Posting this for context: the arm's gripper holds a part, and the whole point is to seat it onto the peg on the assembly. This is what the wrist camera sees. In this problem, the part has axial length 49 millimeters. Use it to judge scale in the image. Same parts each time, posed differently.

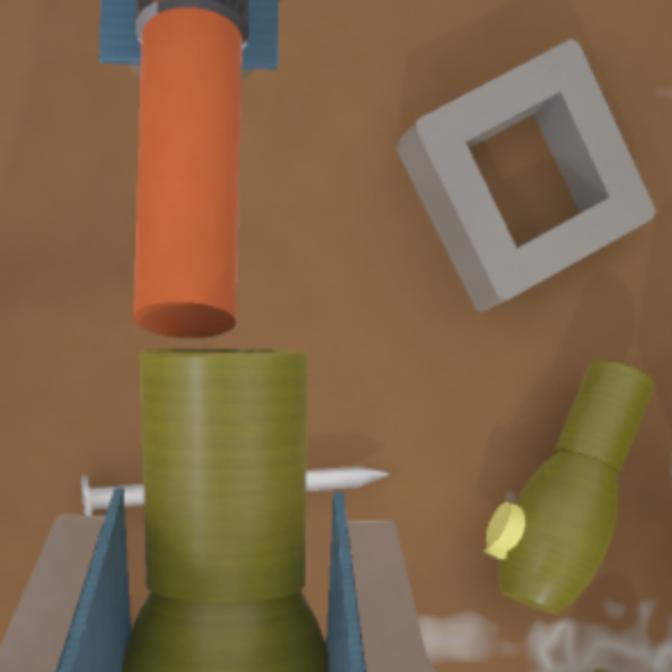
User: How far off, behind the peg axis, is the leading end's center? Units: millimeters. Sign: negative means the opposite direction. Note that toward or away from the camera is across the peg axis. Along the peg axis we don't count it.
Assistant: -0.4
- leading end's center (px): (223, 350)

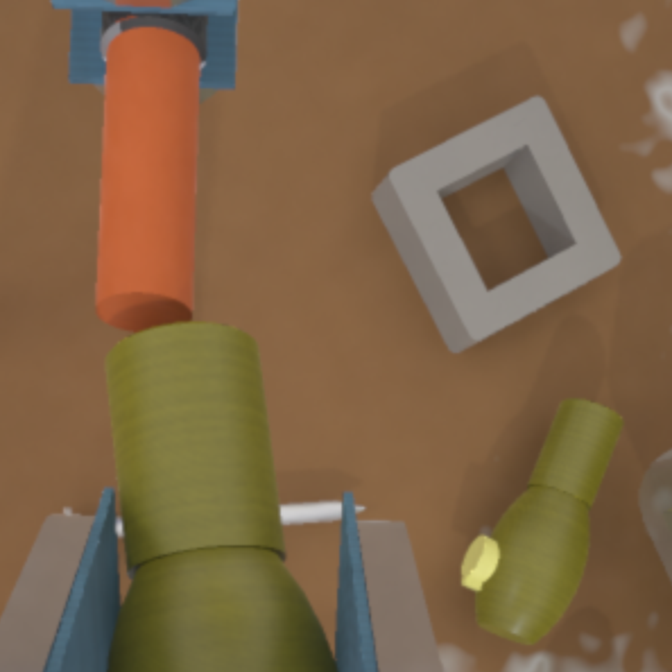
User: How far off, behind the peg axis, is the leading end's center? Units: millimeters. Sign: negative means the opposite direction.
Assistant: 2.3
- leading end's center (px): (182, 355)
